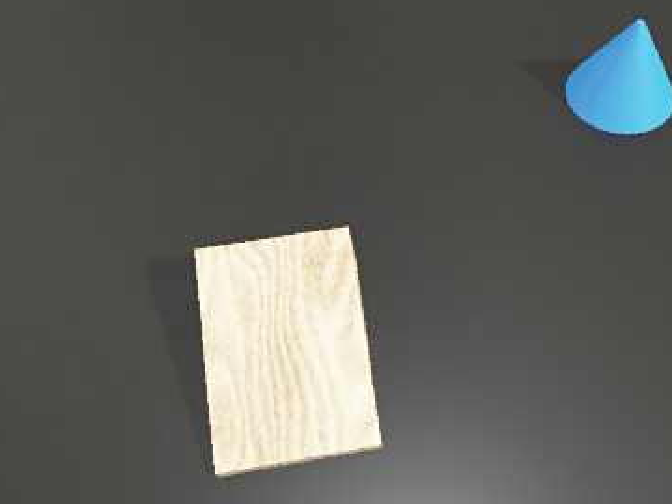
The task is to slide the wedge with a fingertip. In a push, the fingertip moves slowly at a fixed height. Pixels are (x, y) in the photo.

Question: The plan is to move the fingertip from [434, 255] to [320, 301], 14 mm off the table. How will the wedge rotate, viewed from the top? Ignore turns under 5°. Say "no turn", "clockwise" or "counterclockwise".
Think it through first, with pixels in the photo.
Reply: In the photo, it goes mostly left.
The center of mass is at [286, 327]. Projected to the push's height, it's at [282, 316].
The push's line passes through the center of mass.
Pushing left, through the center of mass, slides it with almost no turn.
Answer: no turn
